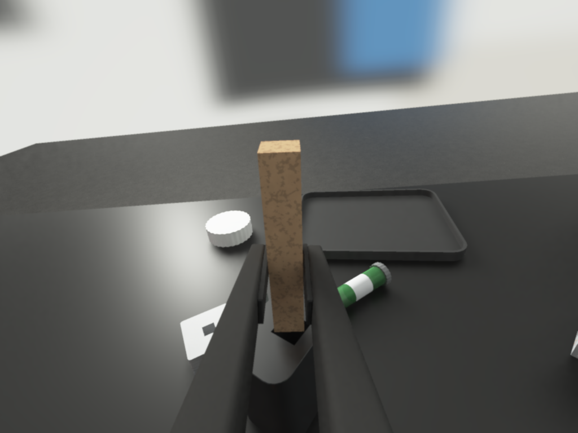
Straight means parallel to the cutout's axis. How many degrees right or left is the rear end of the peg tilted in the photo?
4° right.
